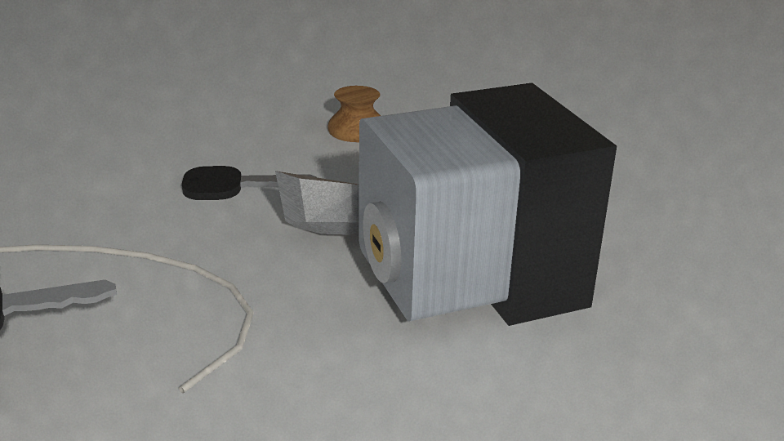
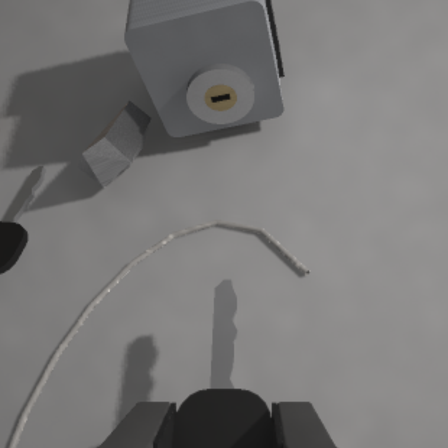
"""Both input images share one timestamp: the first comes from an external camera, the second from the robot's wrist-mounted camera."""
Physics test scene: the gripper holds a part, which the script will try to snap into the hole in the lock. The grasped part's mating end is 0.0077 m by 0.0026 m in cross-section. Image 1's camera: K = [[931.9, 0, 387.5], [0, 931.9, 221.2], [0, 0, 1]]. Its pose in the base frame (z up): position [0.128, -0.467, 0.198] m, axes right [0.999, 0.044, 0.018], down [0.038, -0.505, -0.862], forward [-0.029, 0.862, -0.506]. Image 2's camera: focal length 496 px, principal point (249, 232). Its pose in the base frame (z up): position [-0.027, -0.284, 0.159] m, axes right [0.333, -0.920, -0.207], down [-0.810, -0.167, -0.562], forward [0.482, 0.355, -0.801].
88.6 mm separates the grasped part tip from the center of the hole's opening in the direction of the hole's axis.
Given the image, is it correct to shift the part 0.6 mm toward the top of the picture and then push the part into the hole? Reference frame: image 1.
No. That move goes the wrong way. Tilt the part's tail end 3 degrees toward the viewer, pivoting on its tip. Twist it 12 degrees anticlockwise, as seen from its tail end. Move the part 0.6 mm toward the bottom of the picture. Then push it straight in.
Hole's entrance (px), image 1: (376, 243)
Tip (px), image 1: (116, 289)
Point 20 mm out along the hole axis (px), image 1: (321, 253)
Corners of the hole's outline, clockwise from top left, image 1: (372, 233), (380, 245), (380, 252), (372, 241)
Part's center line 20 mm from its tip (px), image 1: (50, 299)
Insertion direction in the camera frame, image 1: [0.93, -0.17, 0.32]
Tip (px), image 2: (227, 281)
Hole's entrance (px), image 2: (220, 98)
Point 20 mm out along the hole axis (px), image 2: (222, 131)
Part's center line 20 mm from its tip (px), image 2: (225, 342)
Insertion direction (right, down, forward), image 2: [-0.06, -0.81, 0.58]
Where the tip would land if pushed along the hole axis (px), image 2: (220, 96)
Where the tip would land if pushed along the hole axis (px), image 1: (376, 241)
